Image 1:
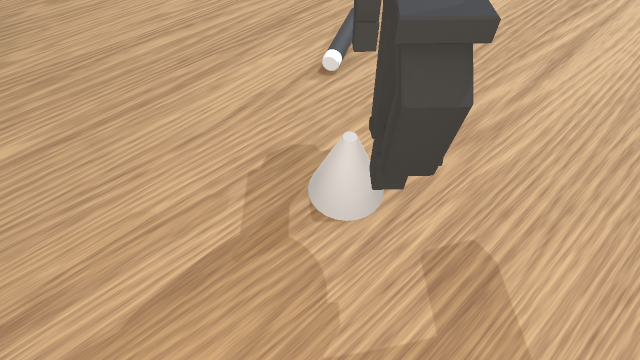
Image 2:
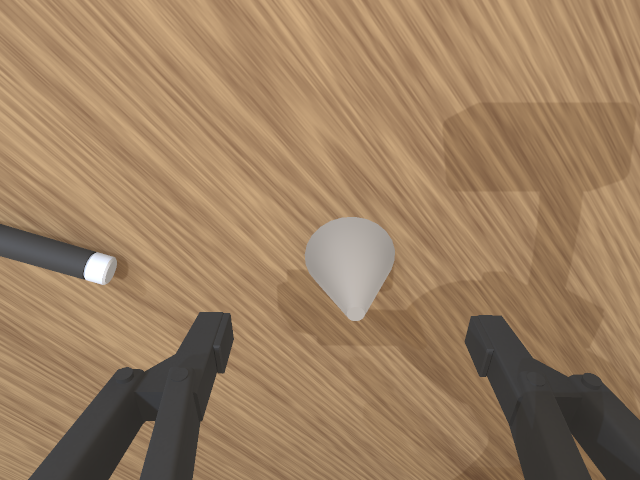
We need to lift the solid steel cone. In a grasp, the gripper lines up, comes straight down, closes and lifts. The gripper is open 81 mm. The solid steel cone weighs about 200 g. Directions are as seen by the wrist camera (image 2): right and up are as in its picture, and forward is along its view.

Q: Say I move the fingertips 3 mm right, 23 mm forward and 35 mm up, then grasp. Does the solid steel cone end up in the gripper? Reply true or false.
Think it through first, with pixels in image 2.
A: Open fingertips: [251, 226] and [451, 228]
Their height above the table: 24 mm
Way in: clear.
Between the pads: nothing. They close 11 mm to the side of it.
Answer: false
